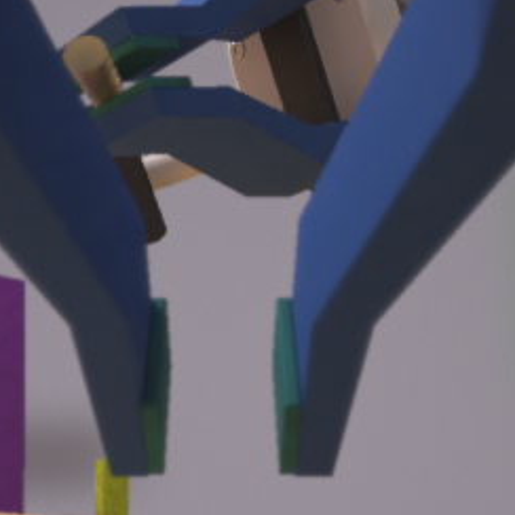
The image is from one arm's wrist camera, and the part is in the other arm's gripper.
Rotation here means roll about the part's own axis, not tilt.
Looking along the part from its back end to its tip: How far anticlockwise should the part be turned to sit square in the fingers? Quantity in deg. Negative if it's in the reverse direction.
-3
